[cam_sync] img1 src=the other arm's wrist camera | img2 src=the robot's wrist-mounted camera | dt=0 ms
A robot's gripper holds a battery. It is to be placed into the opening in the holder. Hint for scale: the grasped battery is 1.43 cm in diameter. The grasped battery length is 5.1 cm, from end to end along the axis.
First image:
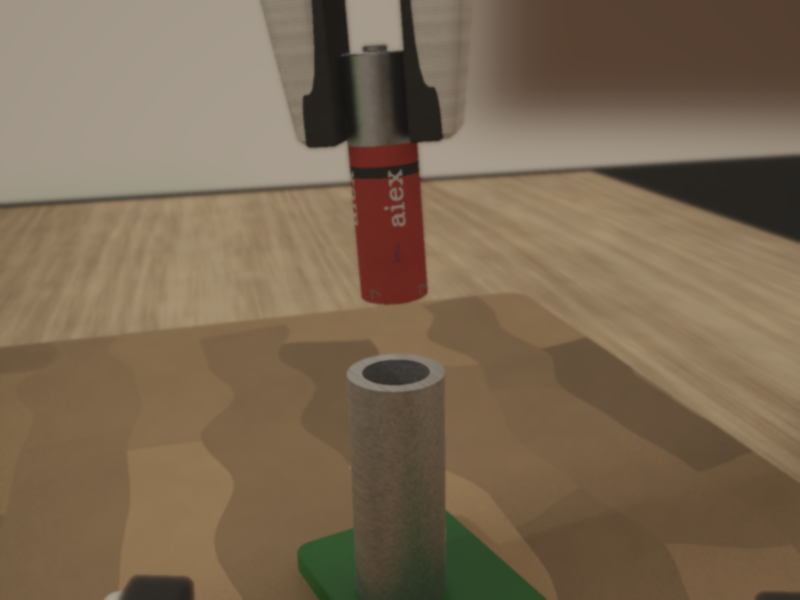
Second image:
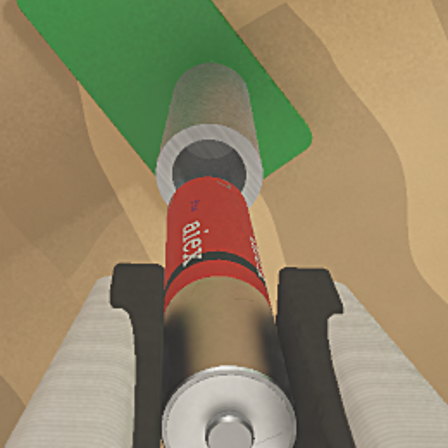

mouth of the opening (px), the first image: (395, 371)
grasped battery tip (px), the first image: (394, 295)
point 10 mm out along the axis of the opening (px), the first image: (394, 328)
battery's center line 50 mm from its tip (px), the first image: (375, 51)
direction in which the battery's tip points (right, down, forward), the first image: [0.07, 0.95, 0.29]
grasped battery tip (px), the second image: (207, 214)
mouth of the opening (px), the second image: (209, 174)
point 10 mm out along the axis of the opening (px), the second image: (208, 195)
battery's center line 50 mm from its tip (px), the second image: (229, 430)
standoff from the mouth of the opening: 17.4 mm
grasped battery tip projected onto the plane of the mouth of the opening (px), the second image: (208, 176)
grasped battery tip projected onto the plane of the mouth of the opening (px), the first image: (396, 371)

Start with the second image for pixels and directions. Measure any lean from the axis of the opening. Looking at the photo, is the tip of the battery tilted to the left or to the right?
To the left.

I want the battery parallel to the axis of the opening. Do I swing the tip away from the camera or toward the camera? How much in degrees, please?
0°

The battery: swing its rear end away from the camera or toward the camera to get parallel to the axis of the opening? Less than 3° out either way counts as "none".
none

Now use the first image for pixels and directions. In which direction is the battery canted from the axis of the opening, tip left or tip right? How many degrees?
right, 3°

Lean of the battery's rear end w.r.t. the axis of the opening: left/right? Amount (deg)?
left, 3°
